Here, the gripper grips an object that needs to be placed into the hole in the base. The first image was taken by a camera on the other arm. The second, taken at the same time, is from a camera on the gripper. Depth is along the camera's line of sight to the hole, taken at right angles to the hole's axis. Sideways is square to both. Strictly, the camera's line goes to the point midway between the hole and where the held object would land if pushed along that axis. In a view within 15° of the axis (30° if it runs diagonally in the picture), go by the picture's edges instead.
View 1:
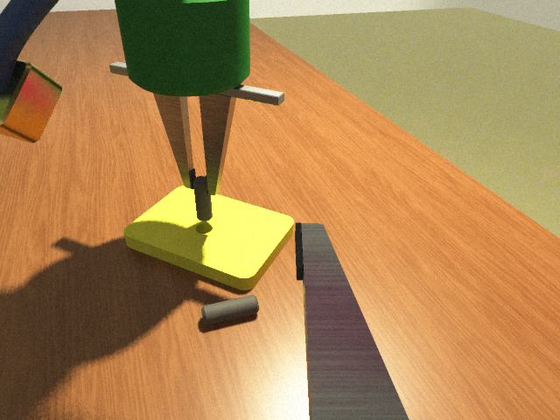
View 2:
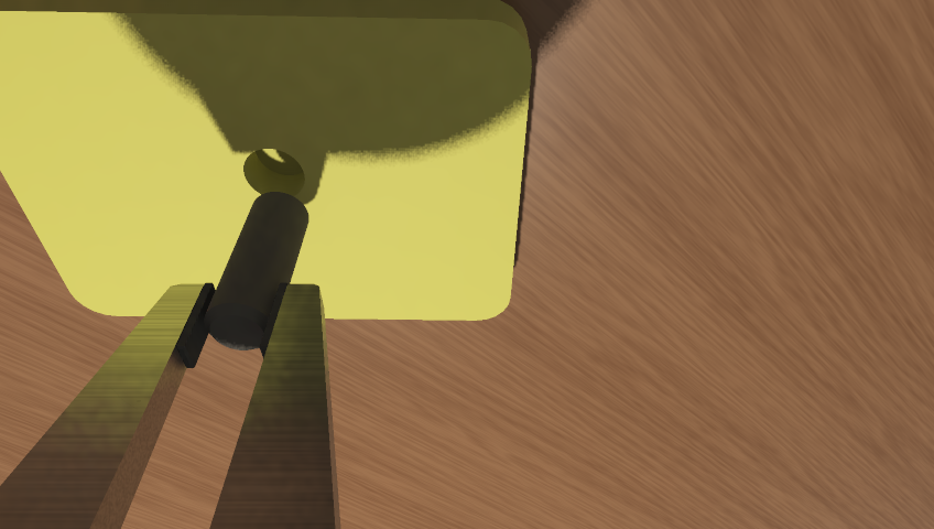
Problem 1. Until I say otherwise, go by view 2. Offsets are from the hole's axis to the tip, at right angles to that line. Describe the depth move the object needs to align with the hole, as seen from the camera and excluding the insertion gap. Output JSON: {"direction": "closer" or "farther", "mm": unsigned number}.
{"direction": "closer", "mm": 3.8}
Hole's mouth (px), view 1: (204, 228)
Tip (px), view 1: (204, 217)
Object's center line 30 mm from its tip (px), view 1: (201, 186)
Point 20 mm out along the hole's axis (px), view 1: (202, 208)
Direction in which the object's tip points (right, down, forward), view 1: [-0.03, 0.82, 0.58]
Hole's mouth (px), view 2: (274, 174)
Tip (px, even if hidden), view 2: (282, 210)
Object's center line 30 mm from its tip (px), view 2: (246, 307)
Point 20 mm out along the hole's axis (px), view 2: (251, 230)
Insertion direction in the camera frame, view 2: [0.00, -0.67, 0.74]
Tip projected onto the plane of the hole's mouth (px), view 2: (288, 194)
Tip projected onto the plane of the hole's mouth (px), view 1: (205, 224)

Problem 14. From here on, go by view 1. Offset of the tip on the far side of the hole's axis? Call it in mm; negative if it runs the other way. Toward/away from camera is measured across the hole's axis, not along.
+5.5
